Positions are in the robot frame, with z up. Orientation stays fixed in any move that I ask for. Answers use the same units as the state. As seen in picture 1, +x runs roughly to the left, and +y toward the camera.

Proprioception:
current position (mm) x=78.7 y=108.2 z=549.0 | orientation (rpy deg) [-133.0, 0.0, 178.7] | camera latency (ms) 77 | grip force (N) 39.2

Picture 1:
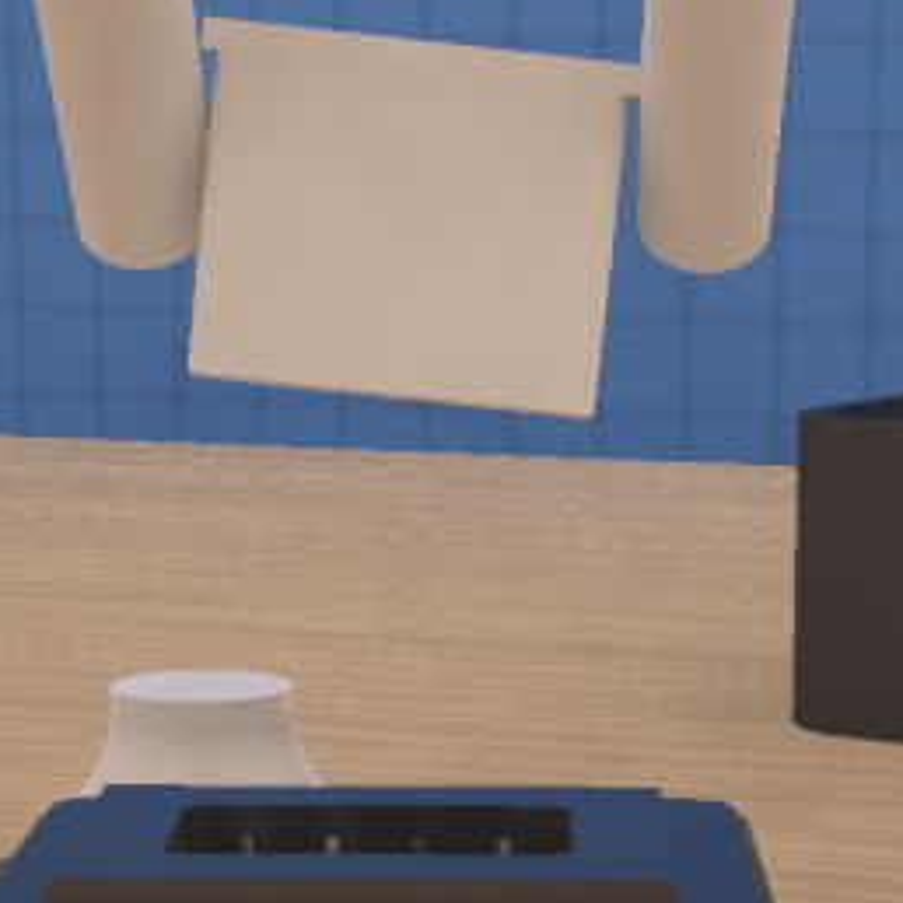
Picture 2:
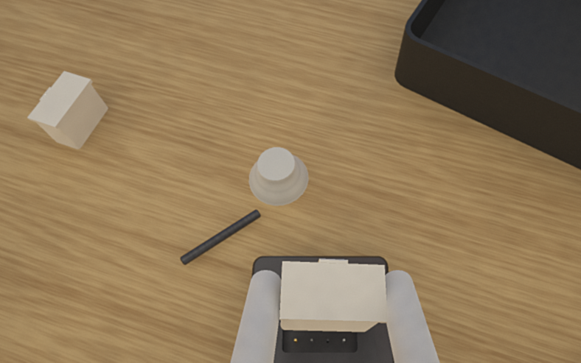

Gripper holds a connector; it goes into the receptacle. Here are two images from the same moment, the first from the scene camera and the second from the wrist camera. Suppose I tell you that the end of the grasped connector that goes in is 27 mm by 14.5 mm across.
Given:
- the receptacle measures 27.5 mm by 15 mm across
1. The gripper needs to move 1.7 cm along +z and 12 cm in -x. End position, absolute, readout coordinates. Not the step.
x=-41.3 y=108.2 z=566.0
